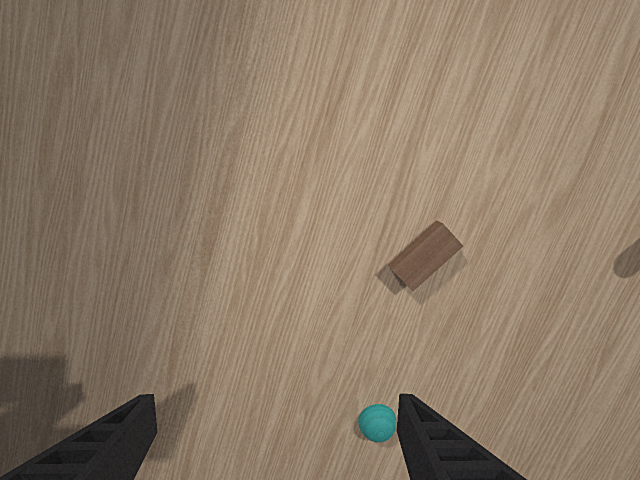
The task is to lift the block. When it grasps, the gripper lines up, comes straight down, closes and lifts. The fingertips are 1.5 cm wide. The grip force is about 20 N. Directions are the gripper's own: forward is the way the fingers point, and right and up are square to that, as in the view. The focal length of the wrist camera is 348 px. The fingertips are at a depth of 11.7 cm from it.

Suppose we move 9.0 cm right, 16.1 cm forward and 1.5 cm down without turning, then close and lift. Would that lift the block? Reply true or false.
false

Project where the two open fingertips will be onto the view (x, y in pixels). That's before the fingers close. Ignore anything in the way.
(358, 288) and (458, 289)

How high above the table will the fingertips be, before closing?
0.5 cm

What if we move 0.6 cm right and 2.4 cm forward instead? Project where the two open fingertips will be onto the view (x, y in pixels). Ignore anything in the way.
(196, 371) and (397, 371)

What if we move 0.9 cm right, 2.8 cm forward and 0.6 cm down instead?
(207, 377) and (401, 377)

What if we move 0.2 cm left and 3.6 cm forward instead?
(187, 355) and (373, 355)

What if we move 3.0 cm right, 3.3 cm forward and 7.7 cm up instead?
(257, 175) and (467, 178)
